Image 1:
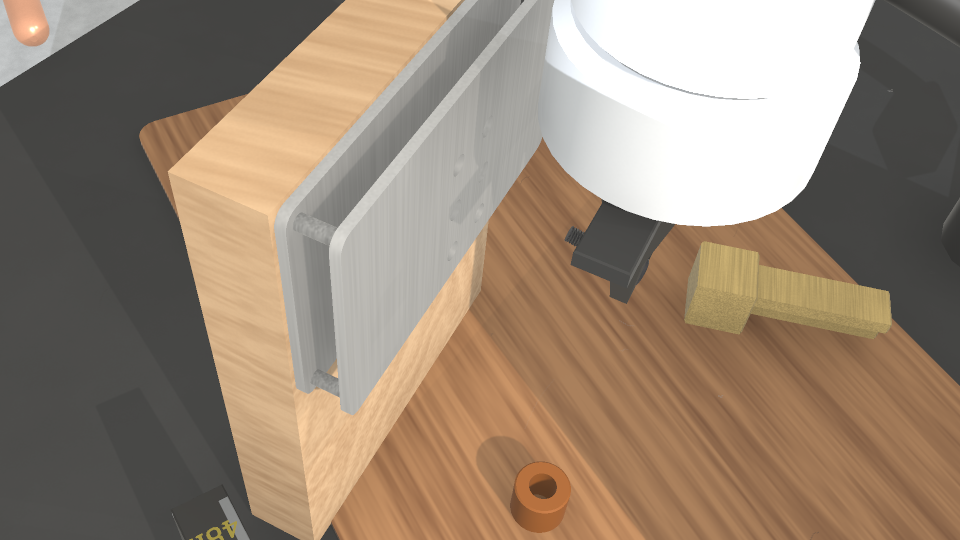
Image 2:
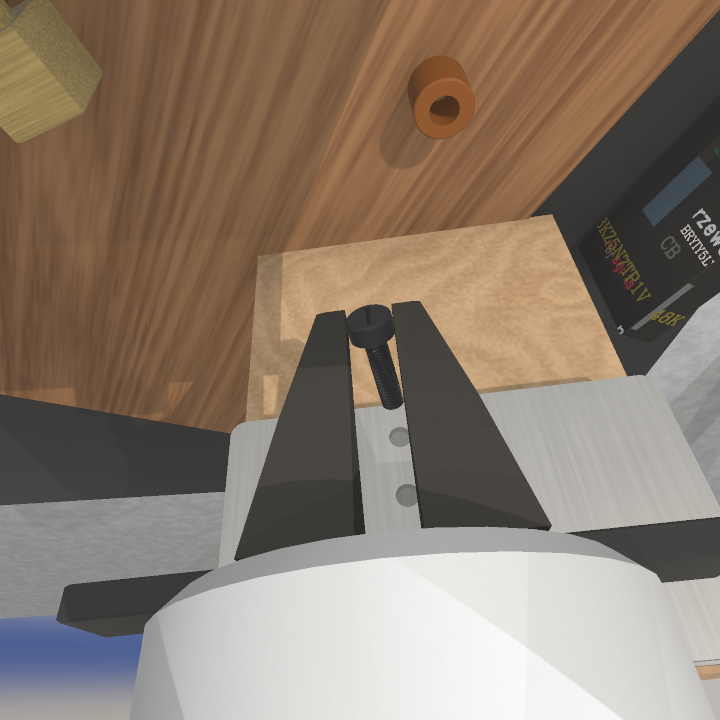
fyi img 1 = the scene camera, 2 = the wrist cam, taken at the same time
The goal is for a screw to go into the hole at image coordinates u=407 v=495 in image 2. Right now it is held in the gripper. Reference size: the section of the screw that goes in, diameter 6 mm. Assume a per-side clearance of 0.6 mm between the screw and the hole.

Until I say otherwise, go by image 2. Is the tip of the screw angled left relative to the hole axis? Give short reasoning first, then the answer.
Tip at [393, 402]
20 mm back along its center line: [375, 342]
If it were straight, that would be at [387, 358]
The difference has a component of 10.8 px left
At about 4.14 px/mm, that's 10.8 / 4.14 = 2.6 mm
Its back end leans asin(2.6 / 20) = 7° that way, so its tip points right
Answer: No

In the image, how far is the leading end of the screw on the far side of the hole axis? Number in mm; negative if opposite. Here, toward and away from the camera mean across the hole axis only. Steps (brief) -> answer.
Image 2: tip at [393, 402], hole at [407, 495]
Image 1: tip at [568, 233], hole at [483, 171]
Let g be the gap along the axis, d the offset away from image 2's camera, and s the offset to the right in image 2
s ≈ -1.0 mm
In image 2 it looks 24.1 mm out along the axis: 0.37 g + 0.93 d + 0.01 s = 24.1
In image 1 it looks 33.9 mm out along the axis: 0.96 g + 0.19 d - 0.19 s = 33.9
Solving: g = 32.5 mm, d = 13.0 mm
Answer: 13.0

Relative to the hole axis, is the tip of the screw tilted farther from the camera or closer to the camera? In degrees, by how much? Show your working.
If it were straight, the screw would be seen about 32° from end-on
It's seen about 50° from end-on
Its back end leans 50 - 32 = 18° farther from the camera, so its tip points closer to the camera
Answer: Closer, 18°
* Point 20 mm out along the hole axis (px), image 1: [538, 194]
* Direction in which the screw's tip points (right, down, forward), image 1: [-0.88, -0.47, -0.09]
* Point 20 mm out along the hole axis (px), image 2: [404, 467]
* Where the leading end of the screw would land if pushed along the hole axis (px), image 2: [399, 456]
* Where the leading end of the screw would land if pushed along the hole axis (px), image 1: [481, 197]
